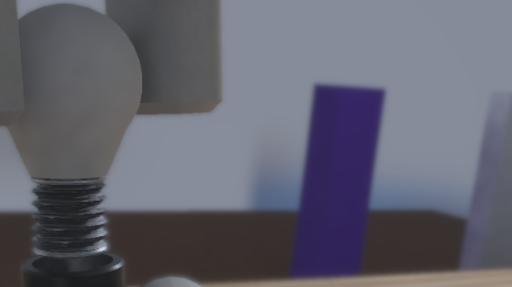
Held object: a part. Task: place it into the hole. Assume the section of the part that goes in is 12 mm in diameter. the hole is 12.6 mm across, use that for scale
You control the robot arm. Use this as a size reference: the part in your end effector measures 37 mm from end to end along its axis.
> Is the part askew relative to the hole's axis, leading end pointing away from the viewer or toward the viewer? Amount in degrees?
1 deg toward

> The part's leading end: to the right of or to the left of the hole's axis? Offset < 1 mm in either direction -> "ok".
ok

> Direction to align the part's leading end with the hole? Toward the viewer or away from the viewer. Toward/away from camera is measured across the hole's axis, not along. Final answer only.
toward

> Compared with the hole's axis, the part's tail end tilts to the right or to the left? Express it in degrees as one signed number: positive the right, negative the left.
2

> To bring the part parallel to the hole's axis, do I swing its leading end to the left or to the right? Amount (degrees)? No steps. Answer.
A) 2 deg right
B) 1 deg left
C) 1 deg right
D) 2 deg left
A

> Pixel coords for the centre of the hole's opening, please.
(72, 261)

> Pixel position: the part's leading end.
(70, 251)

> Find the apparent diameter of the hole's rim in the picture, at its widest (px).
81

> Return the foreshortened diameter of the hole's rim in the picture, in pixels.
19

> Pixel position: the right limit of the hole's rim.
(113, 259)

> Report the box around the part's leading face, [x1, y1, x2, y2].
[32, 244, 106, 259]

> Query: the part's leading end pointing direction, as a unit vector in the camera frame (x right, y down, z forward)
[0.00, 0.98, 0.18]

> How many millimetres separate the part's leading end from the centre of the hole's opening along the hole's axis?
1.2 mm

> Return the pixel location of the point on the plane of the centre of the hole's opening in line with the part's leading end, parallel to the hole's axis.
(70, 259)

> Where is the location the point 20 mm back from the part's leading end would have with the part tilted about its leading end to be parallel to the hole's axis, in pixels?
(62, 122)
